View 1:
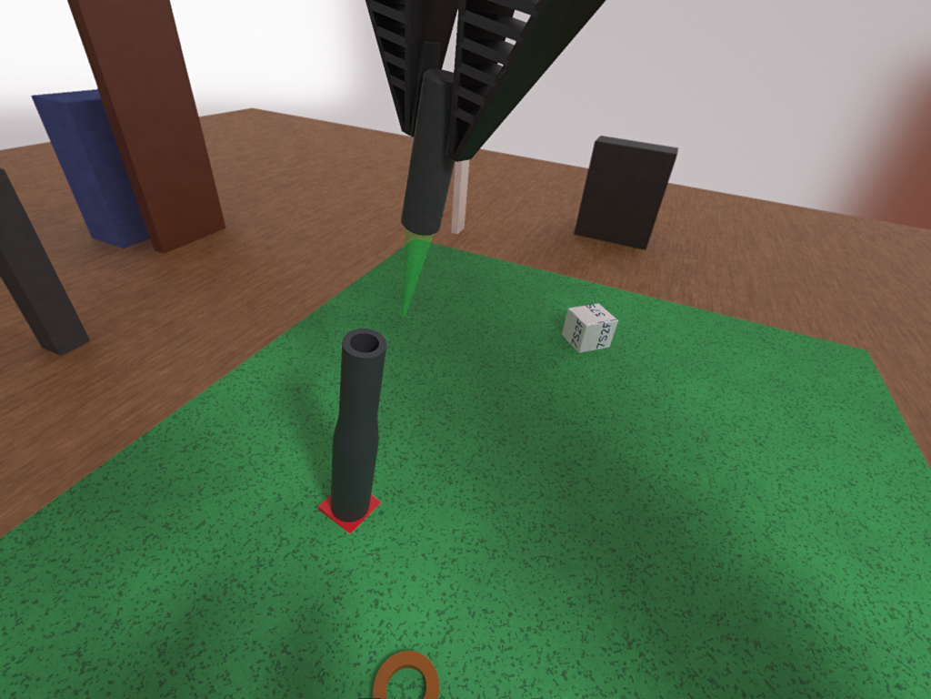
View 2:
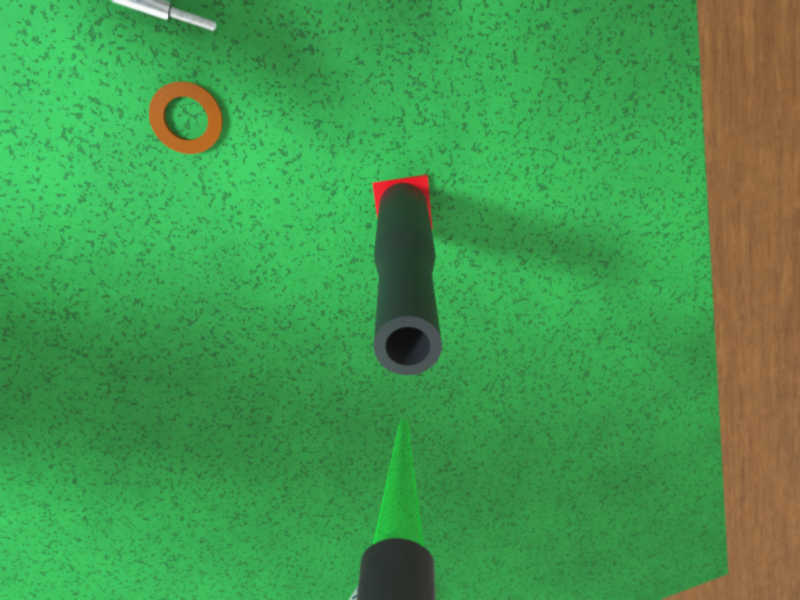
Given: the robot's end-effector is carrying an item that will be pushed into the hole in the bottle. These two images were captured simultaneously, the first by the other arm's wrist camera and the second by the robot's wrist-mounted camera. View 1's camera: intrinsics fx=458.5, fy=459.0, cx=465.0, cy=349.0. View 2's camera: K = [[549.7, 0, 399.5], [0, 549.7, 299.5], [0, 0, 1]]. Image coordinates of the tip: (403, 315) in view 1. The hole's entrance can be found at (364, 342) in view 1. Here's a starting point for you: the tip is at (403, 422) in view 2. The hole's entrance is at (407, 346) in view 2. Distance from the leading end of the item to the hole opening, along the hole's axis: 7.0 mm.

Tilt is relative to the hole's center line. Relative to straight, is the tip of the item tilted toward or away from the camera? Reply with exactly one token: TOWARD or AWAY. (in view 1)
AWAY
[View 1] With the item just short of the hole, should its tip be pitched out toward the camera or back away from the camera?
Out toward the camera
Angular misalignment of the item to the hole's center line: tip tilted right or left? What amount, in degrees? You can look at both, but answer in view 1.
1° left
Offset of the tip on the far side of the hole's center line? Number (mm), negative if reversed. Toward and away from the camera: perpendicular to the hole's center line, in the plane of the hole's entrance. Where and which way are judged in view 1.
13.9
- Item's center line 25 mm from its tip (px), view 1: (411, 269)
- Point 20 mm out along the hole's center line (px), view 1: (367, 306)
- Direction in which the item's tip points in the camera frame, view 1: [-0.23, 0.71, 0.67]
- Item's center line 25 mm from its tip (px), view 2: (400, 487)
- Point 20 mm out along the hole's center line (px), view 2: (409, 388)
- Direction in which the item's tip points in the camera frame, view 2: [0.03, -0.43, 0.90]
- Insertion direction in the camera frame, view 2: [0.00, -0.44, 0.90]
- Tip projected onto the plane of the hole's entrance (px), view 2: (403, 407)
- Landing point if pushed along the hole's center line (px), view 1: (401, 326)
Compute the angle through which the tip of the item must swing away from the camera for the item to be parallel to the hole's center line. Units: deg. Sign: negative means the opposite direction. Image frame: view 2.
0
